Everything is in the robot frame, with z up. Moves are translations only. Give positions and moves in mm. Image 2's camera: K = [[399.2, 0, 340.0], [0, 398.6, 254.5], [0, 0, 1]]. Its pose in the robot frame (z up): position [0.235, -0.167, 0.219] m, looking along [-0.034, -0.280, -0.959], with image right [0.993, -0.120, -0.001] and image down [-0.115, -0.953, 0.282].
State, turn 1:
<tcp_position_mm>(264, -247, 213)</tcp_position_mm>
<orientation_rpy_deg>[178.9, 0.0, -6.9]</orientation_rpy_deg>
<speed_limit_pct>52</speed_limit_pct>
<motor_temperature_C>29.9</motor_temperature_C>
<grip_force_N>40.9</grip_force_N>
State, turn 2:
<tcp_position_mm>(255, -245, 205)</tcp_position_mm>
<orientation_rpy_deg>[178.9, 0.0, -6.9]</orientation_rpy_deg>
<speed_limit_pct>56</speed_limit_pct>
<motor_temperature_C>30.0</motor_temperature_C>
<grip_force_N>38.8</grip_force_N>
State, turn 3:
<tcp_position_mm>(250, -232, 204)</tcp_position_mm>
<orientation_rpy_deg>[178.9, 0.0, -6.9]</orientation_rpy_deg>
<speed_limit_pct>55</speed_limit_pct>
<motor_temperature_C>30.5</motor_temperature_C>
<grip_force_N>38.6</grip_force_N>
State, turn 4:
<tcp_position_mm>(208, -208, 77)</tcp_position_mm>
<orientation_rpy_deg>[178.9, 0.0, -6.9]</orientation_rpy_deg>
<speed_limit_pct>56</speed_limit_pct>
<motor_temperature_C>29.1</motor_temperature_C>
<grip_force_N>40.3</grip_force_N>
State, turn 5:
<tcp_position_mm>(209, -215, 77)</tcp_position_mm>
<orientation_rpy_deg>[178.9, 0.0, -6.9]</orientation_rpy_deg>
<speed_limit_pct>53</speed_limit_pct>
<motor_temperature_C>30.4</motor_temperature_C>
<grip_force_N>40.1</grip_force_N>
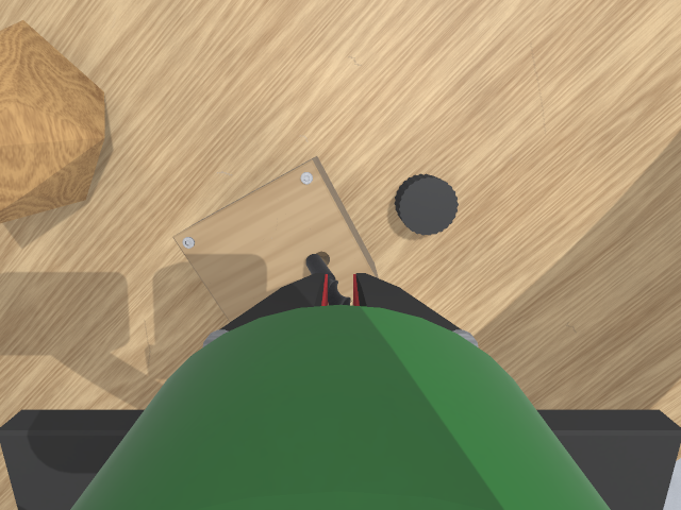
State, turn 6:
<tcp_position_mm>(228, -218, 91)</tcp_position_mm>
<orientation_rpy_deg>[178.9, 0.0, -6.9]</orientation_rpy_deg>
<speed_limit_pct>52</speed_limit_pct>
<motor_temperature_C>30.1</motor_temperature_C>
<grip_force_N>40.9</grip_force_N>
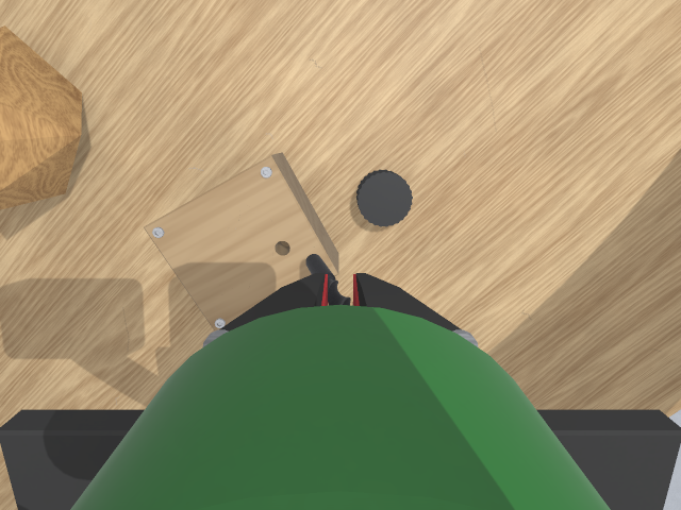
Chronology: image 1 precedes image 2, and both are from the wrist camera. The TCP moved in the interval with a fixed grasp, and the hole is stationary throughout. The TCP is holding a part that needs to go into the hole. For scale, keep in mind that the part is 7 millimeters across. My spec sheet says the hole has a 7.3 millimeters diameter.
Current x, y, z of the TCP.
(228, -218, 91)

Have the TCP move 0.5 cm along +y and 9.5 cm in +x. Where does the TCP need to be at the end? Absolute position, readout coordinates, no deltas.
(323, -213, 91)

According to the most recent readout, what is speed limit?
52%
